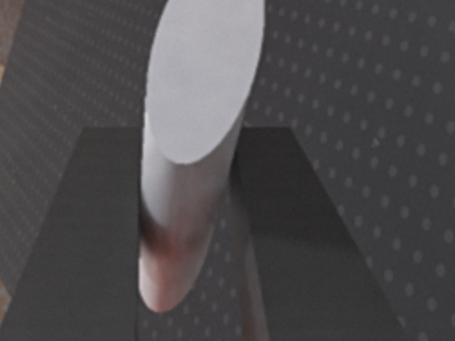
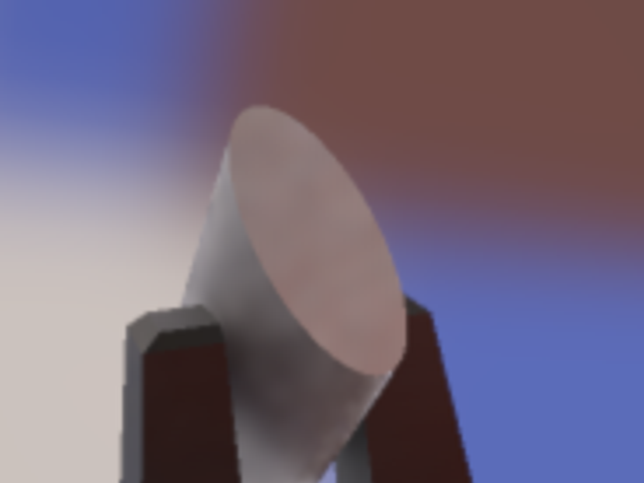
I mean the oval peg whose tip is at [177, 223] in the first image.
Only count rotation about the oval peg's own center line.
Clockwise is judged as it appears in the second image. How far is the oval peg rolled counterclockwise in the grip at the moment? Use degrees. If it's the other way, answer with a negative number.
15.0
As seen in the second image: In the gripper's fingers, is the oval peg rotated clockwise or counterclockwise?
counterclockwise
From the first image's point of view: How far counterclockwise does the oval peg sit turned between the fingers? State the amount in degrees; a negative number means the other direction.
-15.0
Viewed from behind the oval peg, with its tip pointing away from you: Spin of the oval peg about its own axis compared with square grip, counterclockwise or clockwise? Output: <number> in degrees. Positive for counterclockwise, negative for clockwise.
-15.0
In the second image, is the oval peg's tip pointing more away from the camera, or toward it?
toward
